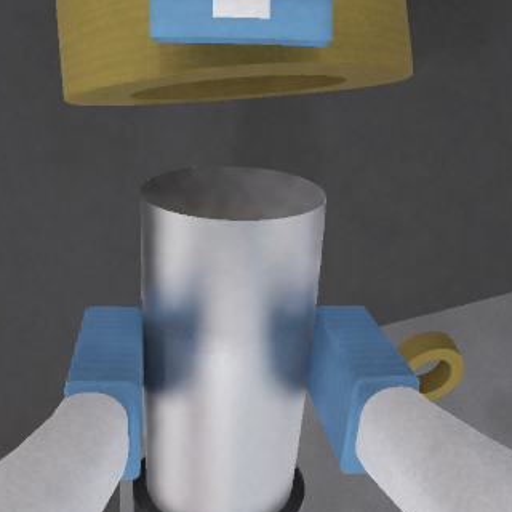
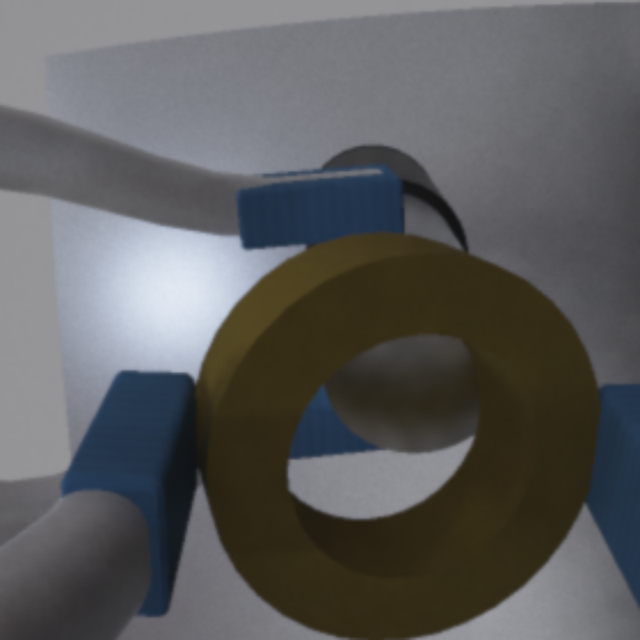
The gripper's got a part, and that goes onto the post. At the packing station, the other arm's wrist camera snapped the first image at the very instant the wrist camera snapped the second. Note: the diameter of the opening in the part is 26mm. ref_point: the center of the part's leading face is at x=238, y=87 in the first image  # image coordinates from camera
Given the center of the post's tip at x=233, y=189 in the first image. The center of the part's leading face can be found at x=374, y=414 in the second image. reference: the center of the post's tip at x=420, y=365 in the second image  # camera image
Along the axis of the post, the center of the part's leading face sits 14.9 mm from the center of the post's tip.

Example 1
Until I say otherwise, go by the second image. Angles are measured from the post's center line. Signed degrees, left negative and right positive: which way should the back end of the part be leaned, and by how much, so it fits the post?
-13.5°

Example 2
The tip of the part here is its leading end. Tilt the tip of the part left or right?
Right

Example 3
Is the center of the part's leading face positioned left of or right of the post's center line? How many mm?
6.6 mm left

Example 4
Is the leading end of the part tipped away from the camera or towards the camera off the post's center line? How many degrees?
2.3 deg away

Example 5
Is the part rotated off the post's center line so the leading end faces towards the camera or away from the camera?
away
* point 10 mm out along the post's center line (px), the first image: x=235, y=117
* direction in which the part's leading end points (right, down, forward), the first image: [0.09, 0.98, 0.18]
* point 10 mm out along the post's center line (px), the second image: x=429, y=396
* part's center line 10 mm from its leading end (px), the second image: x=402, y=445
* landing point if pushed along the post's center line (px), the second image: x=367, y=366
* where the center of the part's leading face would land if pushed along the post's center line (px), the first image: x=235, y=205
